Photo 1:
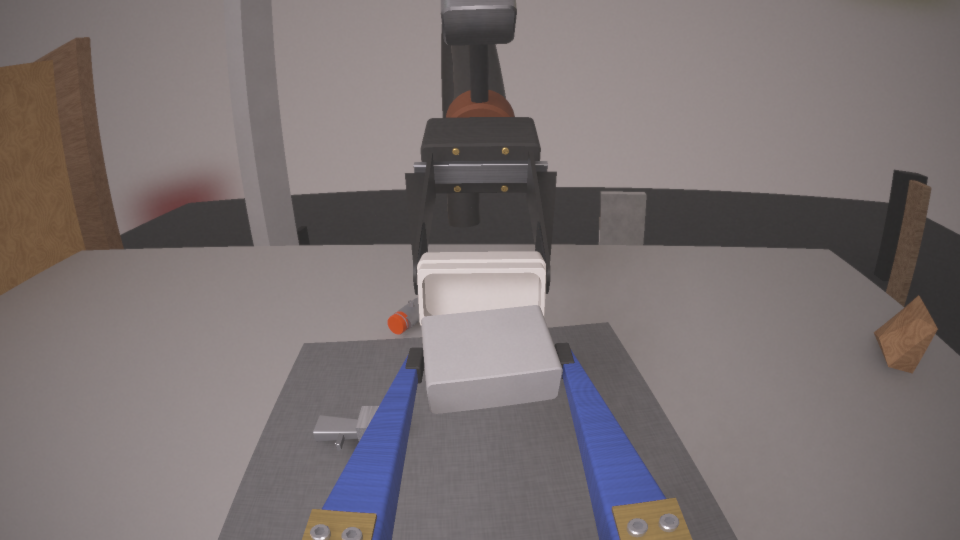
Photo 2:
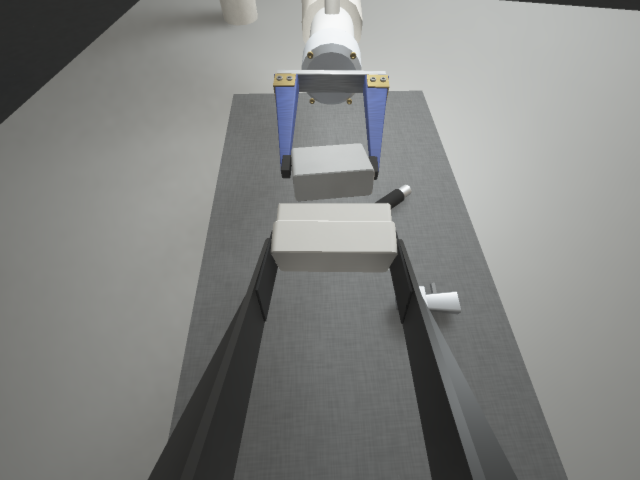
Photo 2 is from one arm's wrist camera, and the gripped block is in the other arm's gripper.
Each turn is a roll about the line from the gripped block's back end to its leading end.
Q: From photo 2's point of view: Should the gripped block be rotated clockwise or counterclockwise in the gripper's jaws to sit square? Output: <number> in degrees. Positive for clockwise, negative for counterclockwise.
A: 2
